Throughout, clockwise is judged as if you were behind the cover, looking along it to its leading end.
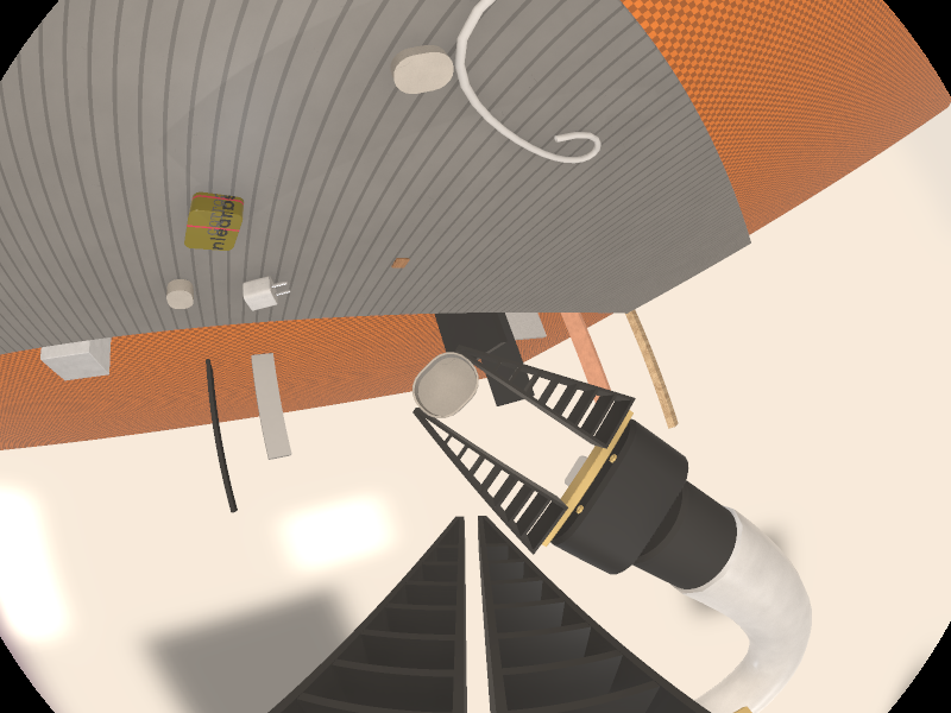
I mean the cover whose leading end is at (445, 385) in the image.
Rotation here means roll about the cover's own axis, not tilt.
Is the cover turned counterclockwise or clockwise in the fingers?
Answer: Counterclockwise
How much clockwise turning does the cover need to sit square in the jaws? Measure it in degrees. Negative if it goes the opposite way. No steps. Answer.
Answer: 11
